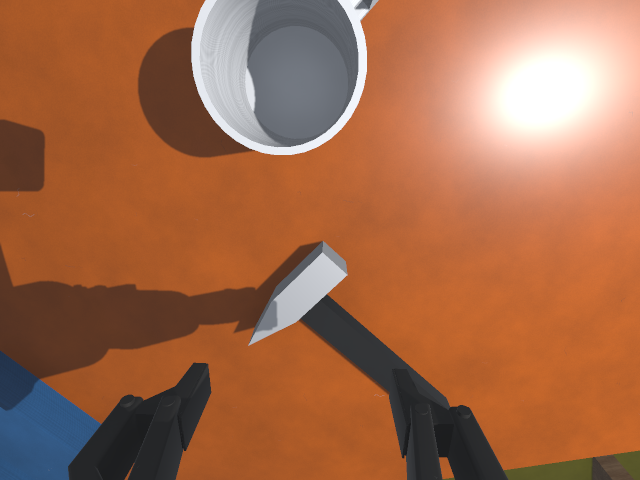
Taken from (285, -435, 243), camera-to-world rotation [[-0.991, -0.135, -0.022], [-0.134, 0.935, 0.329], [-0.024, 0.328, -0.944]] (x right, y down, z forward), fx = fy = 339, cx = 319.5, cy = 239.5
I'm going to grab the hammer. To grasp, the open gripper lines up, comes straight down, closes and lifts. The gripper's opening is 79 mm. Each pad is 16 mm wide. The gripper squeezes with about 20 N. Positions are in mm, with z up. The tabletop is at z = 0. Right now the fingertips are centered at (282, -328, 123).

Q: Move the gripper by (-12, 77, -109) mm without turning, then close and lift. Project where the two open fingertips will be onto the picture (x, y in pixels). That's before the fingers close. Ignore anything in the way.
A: (265, 360) and (362, 362)

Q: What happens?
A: A finger hits the hammer on the way in.

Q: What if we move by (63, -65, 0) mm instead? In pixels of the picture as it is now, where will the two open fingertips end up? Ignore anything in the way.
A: (45, 215) and (256, 220)

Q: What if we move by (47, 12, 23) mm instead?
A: (68, 429) and (272, 436)
